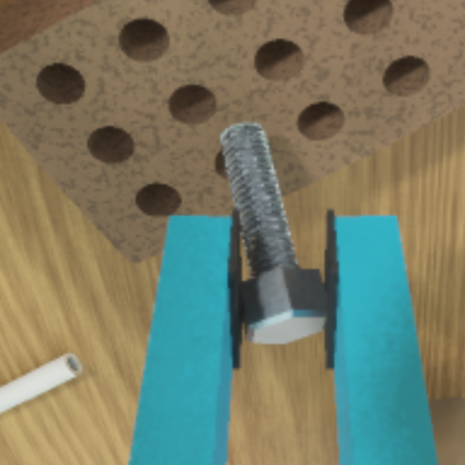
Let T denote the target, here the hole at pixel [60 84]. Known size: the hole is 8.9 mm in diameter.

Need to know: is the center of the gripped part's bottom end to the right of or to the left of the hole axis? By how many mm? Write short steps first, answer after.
Tip at [242, 133], hole at [60, 84]
Gap along the axis ≈ 7.8 mm
Pushed straight in, it lands at [239, 107]
Its miss has a component of 180.5 px to the right
Scale that way ≈ 5.62 px/mm
Offset = 180.5 / 5.62 = 32.1 mm
Answer: Right, 32.1 mm

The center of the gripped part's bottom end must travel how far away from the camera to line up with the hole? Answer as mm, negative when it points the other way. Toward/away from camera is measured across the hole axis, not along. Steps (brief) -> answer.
Tip at [242, 133], hole at [60, 84]
Gap along the axis ≈ 7.8 mm
Pushed straight in, it lands at [239, 107]
Its miss has a component of 11.8 px further from the camera
Scale that way ≈ 4.6 px/mm
Offset = 11.8 / 4.6 = 2.6 mm
Answer: -2.6

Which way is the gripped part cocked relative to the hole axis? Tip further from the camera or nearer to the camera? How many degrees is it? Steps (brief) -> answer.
If it were straight, the gripped part would be seen about 37° from end-on
It's seen about 59° from end-on
Its rear end leans 59 - 37 = 22° further from the camera, so its tip points nearer to the camera
Answer: Nearer, 22 degrees

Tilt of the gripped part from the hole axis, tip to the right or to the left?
Left
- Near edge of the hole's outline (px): [60, 63]
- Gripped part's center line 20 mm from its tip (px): [266, 235]
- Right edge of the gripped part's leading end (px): [263, 131]
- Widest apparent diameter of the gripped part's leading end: 44 px
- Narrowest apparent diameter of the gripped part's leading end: 22 px
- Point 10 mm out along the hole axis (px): [53, 116]
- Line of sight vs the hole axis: 34 degrees
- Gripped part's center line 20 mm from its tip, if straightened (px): [250, 209]
